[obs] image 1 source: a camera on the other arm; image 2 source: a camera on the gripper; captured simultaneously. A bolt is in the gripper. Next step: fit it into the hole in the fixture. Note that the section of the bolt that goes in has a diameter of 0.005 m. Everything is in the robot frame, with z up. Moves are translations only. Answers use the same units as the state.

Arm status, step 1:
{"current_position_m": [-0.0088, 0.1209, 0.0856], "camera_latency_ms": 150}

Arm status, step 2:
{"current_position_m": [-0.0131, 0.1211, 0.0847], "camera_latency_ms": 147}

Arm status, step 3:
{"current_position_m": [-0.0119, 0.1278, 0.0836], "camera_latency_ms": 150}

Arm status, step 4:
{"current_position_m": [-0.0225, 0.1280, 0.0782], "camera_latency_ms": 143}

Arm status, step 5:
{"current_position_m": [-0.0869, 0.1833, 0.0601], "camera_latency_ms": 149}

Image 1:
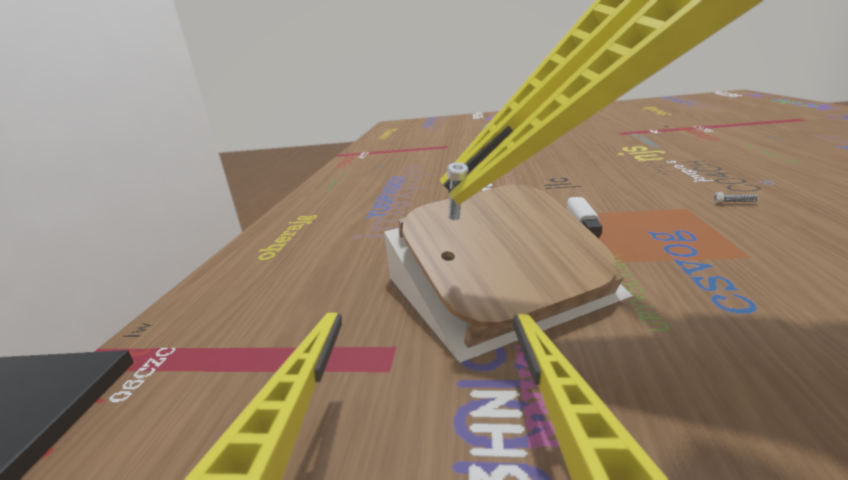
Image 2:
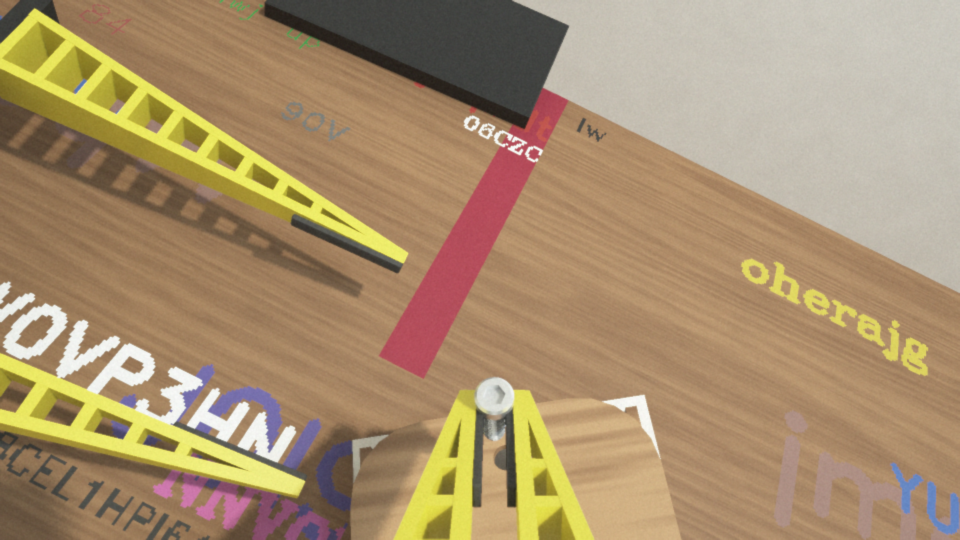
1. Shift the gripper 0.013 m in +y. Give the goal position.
[-0.0869, 0.1963, 0.0601]
